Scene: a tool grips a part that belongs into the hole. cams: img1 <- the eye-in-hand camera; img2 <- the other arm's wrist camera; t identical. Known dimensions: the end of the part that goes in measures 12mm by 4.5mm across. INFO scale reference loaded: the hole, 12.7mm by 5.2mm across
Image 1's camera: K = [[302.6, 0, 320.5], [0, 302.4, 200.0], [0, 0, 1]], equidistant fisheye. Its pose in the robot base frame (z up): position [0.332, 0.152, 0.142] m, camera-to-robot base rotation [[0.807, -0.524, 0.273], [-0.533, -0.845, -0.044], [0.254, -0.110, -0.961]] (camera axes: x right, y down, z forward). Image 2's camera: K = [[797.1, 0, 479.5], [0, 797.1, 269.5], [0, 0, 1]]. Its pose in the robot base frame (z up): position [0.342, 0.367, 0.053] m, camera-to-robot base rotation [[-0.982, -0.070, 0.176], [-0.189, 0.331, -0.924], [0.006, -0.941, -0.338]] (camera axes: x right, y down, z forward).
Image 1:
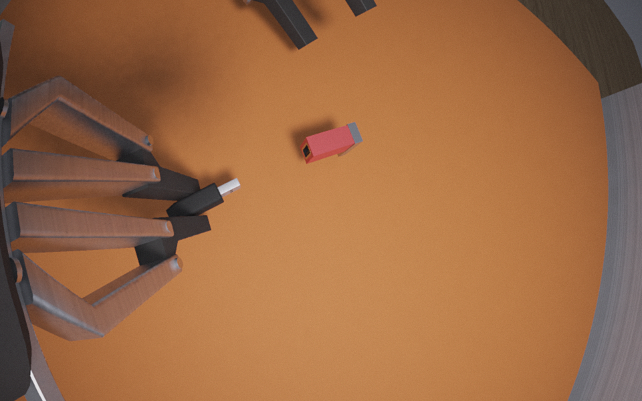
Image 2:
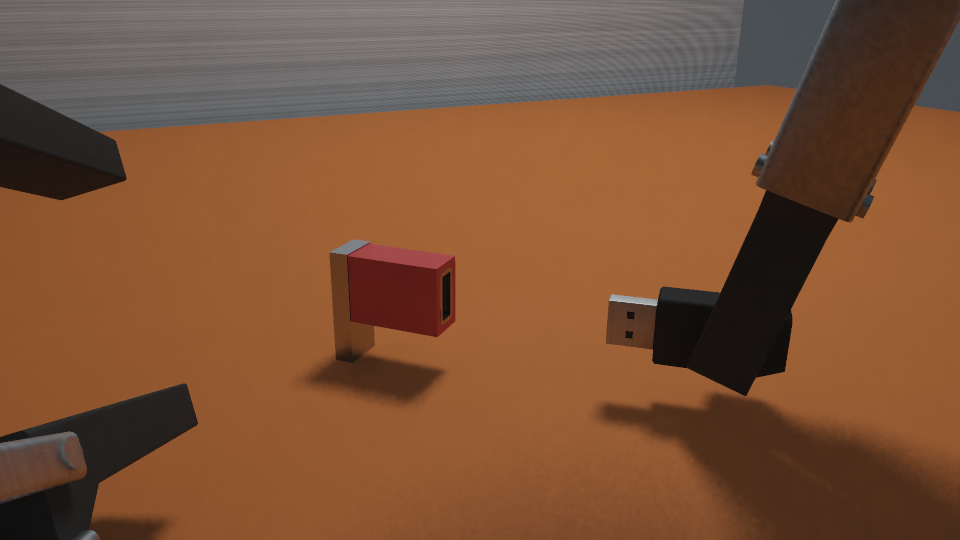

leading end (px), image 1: [238, 183]
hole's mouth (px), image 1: [306, 151]
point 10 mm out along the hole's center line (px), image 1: [290, 156]
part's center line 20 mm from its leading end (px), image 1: [207, 198]
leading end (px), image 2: [608, 318]
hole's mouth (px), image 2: [446, 296]
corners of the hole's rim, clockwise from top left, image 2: [442, 277], [450, 270], [450, 314], [442, 321]
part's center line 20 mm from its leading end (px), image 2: [689, 328]
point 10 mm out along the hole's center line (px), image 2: [480, 301]
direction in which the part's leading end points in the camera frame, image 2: [-0.96, -0.10, 0.26]
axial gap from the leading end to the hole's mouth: 0.0431 m
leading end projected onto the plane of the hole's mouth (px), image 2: [453, 294]
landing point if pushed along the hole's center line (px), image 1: [308, 158]
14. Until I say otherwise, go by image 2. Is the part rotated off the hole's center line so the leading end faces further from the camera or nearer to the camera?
nearer
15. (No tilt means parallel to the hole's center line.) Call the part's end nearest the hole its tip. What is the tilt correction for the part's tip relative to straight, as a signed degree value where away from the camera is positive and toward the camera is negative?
+6.0°
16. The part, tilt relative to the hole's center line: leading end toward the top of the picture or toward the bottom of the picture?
down
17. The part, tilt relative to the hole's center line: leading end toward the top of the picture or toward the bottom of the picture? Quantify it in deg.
2.3° down
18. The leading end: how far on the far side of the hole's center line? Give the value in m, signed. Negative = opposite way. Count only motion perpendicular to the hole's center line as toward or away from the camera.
0.0046
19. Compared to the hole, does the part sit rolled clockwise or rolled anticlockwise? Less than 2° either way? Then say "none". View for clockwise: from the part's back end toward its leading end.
none
